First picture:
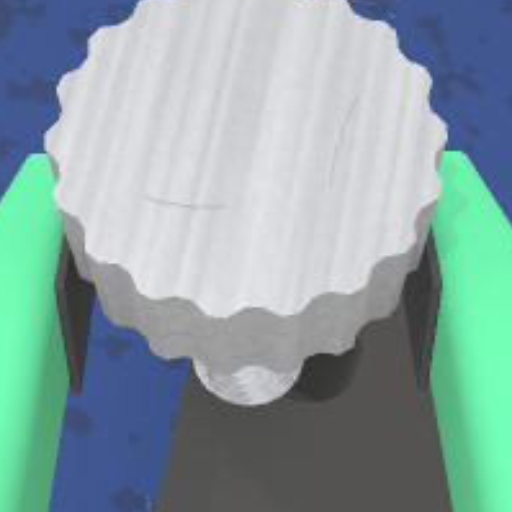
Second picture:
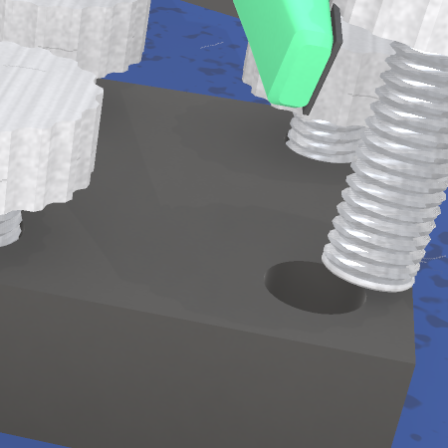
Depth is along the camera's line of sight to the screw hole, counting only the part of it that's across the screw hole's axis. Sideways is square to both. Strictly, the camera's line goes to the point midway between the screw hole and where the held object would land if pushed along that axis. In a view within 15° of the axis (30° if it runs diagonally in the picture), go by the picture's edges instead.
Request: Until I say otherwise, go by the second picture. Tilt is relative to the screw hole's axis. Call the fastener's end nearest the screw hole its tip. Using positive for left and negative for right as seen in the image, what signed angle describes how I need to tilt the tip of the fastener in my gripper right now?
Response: -4.2°
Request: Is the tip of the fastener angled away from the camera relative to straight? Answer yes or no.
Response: no
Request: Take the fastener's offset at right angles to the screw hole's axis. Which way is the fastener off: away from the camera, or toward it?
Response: away
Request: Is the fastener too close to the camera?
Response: No.
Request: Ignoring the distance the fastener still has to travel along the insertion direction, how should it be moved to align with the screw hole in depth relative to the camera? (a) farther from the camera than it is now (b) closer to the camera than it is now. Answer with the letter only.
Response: b
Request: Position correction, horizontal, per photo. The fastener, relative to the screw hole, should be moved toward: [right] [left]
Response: Left
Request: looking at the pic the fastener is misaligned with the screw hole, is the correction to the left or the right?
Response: to the left
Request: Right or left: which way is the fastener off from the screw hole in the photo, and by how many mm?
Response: Right, 7 mm
